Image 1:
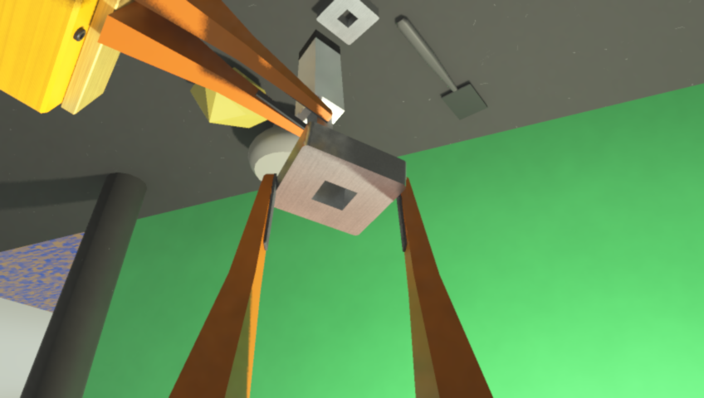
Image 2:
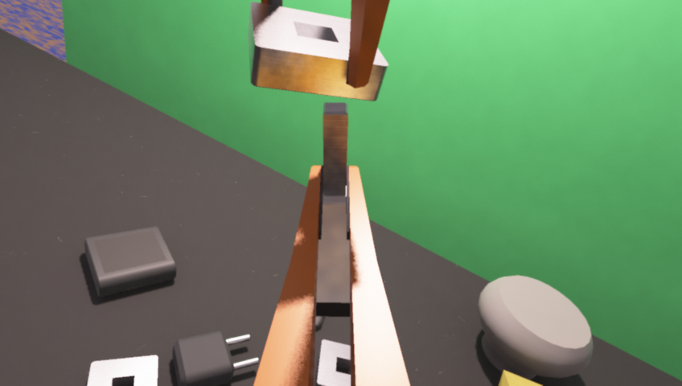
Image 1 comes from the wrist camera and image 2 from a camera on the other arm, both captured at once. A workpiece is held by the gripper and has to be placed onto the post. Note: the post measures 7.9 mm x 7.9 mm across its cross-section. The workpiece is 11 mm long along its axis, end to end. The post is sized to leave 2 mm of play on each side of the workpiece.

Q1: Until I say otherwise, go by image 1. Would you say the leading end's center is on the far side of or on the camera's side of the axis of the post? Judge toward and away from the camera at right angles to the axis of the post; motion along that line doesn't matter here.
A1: camera's side
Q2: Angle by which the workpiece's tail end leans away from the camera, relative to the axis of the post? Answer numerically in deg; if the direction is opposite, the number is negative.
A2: 9
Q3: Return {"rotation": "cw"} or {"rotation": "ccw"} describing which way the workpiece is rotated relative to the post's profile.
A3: {"rotation": "ccw"}
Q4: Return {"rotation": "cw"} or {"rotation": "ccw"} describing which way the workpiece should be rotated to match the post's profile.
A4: {"rotation": "cw"}
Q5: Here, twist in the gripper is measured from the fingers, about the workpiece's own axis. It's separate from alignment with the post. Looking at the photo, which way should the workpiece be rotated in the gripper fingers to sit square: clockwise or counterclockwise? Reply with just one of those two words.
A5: counterclockwise
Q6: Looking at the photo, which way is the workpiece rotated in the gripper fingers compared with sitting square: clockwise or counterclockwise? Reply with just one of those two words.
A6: clockwise
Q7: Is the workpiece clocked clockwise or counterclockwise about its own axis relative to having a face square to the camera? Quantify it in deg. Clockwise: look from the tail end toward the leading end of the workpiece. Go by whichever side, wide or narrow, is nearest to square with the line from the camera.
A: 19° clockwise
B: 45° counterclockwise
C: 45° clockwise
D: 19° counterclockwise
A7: A
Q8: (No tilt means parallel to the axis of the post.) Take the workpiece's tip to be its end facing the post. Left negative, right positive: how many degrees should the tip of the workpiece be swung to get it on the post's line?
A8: -8°
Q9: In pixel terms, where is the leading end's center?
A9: x=337, y=172
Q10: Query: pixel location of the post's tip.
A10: x=319, y=163
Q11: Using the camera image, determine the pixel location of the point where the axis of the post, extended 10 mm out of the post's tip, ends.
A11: x=319, y=180
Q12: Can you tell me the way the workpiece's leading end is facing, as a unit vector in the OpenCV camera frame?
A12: [0.10, -0.79, 0.60]
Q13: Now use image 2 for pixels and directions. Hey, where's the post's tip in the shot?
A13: x=335, y=107
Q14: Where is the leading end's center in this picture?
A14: x=308, y=66
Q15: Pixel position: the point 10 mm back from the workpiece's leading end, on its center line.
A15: x=315, y=33
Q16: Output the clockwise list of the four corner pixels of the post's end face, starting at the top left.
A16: x=325, y=102, x=345, y=102, x=346, y=111, x=325, y=111
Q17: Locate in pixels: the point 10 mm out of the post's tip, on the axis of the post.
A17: x=336, y=76
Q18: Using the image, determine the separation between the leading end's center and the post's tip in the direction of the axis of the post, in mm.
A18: 12.1 mm
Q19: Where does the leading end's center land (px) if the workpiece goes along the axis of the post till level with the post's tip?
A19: x=309, y=104
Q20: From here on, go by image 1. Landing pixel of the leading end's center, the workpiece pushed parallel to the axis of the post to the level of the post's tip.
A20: x=336, y=151
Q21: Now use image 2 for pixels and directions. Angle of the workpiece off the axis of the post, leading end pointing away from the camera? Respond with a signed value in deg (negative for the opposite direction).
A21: 2
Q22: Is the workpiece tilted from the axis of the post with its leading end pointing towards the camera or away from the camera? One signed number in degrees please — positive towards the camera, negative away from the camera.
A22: -2
